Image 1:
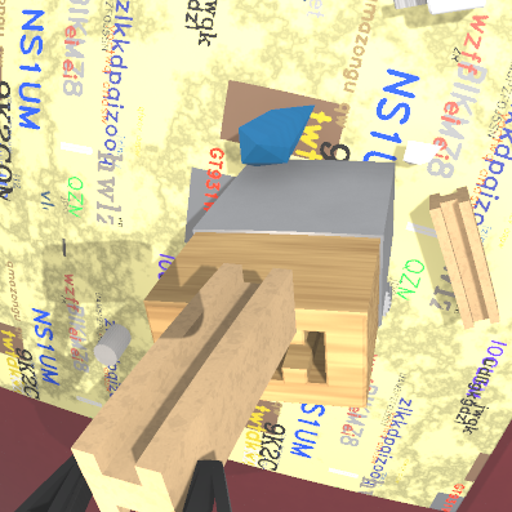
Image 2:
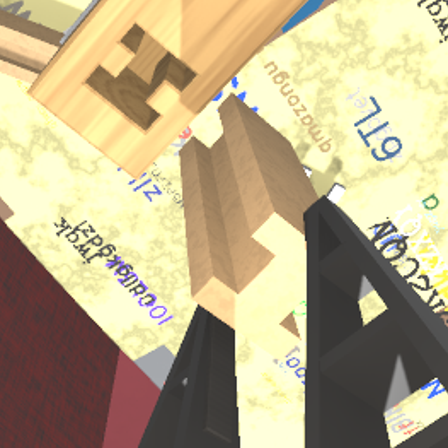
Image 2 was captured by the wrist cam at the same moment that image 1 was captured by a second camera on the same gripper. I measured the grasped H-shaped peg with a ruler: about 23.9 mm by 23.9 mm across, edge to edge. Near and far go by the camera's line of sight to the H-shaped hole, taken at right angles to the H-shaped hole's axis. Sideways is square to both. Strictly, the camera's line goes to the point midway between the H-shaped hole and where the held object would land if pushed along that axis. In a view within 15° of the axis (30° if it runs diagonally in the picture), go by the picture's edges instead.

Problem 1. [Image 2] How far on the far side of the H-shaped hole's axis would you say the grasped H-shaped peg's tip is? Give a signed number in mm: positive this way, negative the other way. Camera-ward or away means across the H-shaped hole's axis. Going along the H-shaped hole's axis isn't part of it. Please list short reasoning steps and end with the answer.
Image 2: tip at (234, 146), H-shaped hole at (140, 79)
Image 1: tip at (260, 297), H-shaped hole at (292, 358)
Let g be the gap along the axis, d the offset away from image 2's camera, and s the offset to the right in image 2
s ≈ 31.6 mm
In image 2 it looks 9.5 mm out along the axis: 0.33 g + 0.92 d - 0.19 s = 9.5
In image 1 it looks -15.6 mm out along the axis: 0.65 g - 0.59 d - 0.48 s = -15.6
Solving: g = 11.0 mm, d = 12.9 mm
=> 12.9

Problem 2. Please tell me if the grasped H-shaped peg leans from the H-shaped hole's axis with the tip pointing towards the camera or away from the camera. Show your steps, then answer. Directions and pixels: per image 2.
Tip at (234, 146)
50 mm back along its center line: (254, 213)
If it were straight, that would be at (236, 228)
The difference has a component of 16.1 px towards the camera
At about 3.66 px/mm, that's 16.1 / 3.66 = 4.4 mm
Its rear end leans asin(4.4 / 50) = 5° that way, so its tip points away from the camera
=> away

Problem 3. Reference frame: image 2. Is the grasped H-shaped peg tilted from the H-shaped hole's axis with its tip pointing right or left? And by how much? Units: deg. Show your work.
Tip at (234, 146)
50 mm back along its center line: (254, 213)
If it were straight, that would be at (236, 228)
The difference has a component of 15.7 px right
At about 4.13 px/mm, that's 15.7 / 4.13 = 3.8 mm
Its rear end leans asin(3.8 / 50) = 4° that way, so its tip points left
=> left, 4°
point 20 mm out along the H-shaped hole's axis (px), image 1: (281, 392)
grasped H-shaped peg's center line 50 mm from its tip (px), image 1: (194, 393)
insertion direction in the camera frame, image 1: [0.10, -0.58, 0.81]
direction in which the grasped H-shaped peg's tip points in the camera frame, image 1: [0.21, -0.56, 0.80]
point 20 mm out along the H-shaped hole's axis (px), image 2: (132, 101)
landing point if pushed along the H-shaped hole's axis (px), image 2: (234, 132)
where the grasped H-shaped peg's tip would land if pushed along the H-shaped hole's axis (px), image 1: (268, 281)

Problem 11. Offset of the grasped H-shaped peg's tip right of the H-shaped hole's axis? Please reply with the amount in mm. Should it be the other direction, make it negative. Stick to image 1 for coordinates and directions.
-18.3

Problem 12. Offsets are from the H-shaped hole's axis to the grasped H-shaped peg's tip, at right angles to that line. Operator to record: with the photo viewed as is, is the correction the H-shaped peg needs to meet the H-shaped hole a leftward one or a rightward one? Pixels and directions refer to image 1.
Rightward
